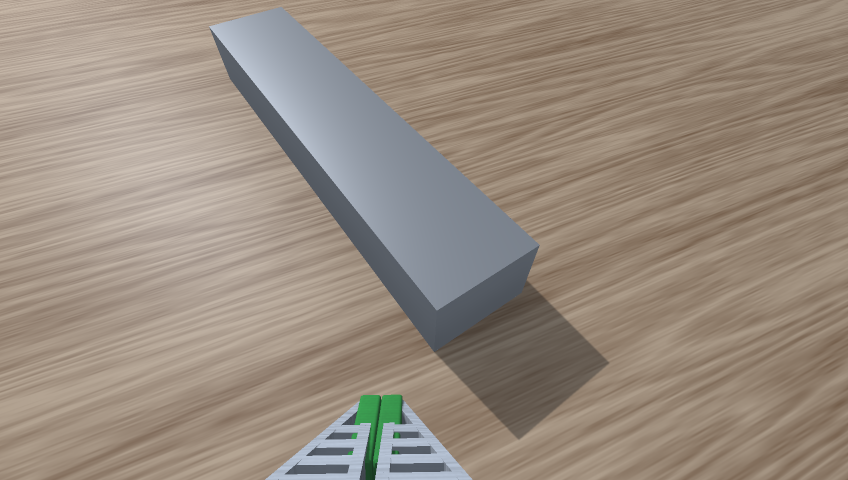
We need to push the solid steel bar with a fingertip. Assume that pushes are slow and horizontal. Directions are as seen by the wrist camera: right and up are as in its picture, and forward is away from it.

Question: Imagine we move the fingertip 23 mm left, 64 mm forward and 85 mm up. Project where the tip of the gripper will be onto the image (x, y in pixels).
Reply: (343, 153)

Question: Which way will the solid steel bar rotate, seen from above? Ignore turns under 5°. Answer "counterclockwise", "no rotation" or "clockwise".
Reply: counterclockwise
